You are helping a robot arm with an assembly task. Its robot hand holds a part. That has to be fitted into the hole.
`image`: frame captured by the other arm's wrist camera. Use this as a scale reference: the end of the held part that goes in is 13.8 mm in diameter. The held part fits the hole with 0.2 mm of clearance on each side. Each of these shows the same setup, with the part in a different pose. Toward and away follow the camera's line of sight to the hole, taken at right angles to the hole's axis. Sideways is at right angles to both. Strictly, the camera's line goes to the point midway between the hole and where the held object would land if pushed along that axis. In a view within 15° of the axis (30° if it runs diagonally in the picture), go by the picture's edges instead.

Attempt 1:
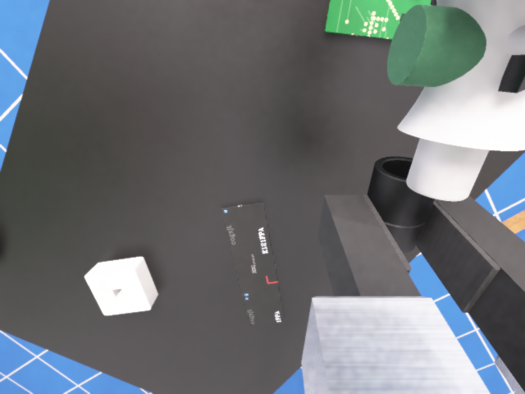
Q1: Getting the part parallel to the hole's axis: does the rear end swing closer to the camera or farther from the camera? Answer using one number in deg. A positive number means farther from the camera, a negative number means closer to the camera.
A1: -6
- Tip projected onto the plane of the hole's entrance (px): (434, 192)

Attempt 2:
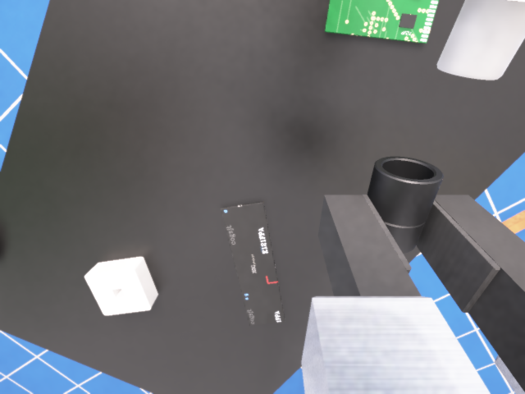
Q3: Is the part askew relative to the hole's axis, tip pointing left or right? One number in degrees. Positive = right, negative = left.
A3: -7
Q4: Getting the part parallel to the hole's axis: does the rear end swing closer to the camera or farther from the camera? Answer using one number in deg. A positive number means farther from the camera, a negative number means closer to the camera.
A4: 4
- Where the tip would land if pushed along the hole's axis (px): (430, 171)

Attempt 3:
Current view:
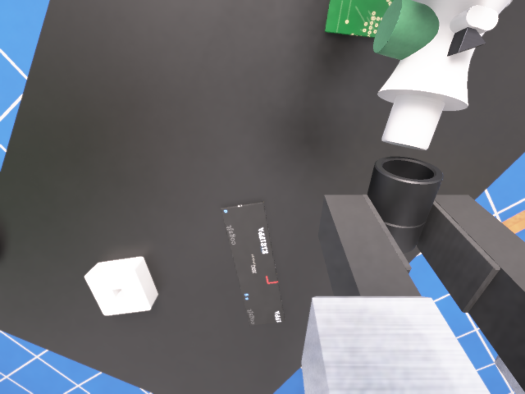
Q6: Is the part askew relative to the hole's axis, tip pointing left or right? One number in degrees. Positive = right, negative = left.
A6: -3
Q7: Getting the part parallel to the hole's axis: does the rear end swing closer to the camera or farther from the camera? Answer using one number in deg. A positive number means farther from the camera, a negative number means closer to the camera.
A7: -22
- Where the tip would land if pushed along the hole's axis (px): (399, 157)

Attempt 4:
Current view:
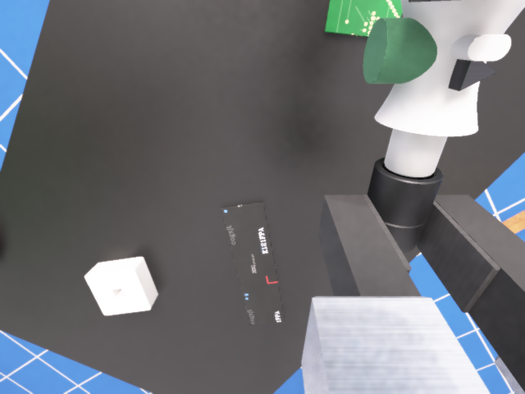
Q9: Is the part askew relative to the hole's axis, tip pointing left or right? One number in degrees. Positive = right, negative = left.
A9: 0
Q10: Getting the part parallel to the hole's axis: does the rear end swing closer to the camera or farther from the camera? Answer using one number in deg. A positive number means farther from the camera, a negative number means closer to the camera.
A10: 0
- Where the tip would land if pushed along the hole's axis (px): (407, 168)

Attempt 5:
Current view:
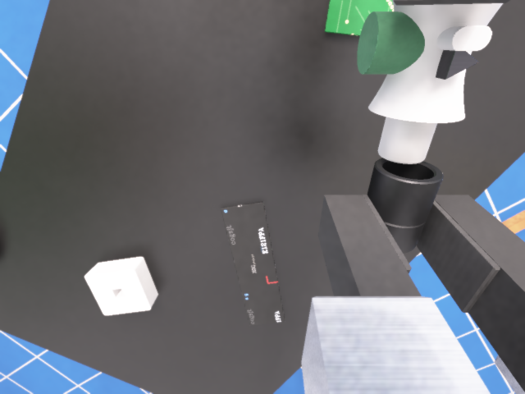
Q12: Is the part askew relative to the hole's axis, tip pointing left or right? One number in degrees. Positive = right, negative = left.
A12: 0
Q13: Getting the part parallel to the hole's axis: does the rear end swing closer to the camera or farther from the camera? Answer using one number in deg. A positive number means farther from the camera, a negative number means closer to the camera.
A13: 0
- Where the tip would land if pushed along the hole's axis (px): (398, 160)
